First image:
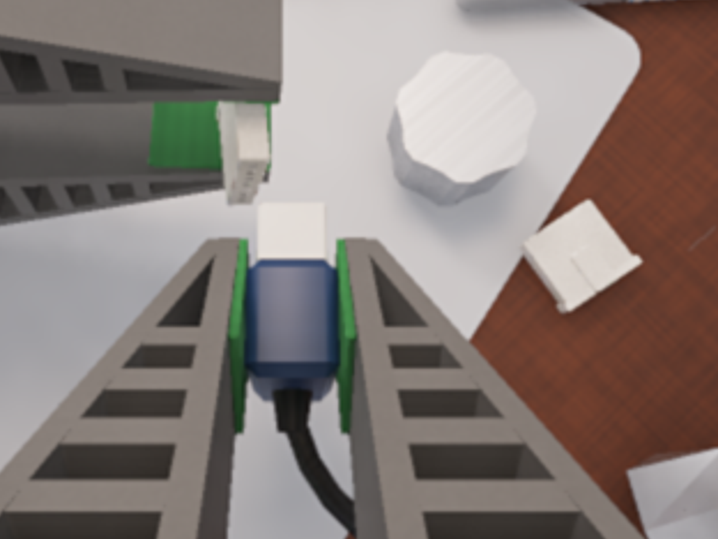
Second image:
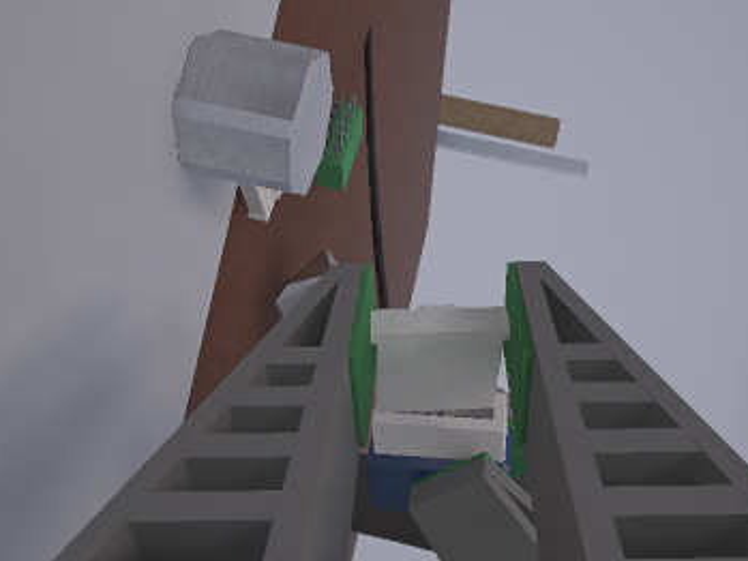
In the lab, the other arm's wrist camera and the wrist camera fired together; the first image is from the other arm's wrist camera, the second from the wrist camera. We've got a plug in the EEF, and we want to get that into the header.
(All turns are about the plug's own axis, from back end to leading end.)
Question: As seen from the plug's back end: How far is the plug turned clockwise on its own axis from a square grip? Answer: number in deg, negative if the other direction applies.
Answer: -5
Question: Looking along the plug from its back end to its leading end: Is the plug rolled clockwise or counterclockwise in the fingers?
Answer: Counterclockwise
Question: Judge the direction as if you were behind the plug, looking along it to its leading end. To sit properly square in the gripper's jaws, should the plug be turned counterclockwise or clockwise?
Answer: Clockwise
